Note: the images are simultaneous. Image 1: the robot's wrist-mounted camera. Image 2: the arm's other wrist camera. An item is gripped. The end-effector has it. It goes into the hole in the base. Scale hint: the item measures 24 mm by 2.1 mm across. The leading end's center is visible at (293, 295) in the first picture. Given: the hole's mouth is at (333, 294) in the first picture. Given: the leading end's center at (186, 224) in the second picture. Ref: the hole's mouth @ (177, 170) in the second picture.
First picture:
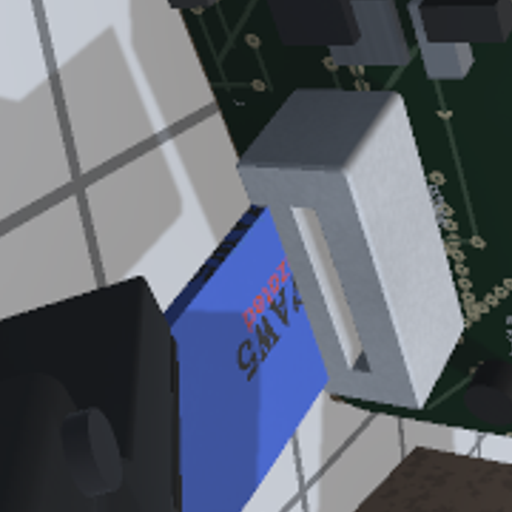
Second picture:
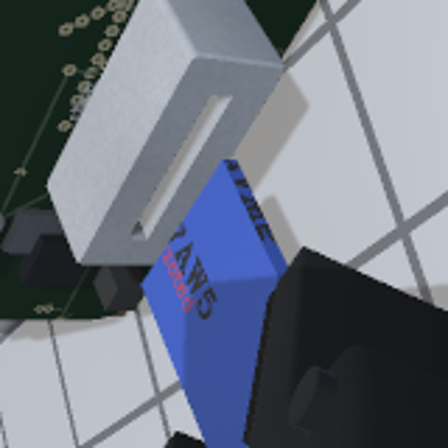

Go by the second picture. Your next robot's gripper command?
Tilt the item's rear end 2.8° to the right, pivoting on its leading end. Shift the item 2.0 mm to the right and 4.0 mm nearer to the camera. Then push it straight in.
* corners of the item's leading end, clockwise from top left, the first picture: (251, 203), (268, 204), (330, 377), (314, 375)
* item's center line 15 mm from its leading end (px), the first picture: (223, 391)
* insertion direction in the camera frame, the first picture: [0.54, -0.63, 0.57]
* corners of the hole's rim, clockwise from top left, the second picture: (212, 96), (230, 98), (146, 237), (129, 237)
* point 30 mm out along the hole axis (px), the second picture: (278, 367)
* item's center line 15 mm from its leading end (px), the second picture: (229, 323)
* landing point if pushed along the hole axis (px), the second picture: (171, 195)
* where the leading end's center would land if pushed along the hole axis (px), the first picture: (313, 264)
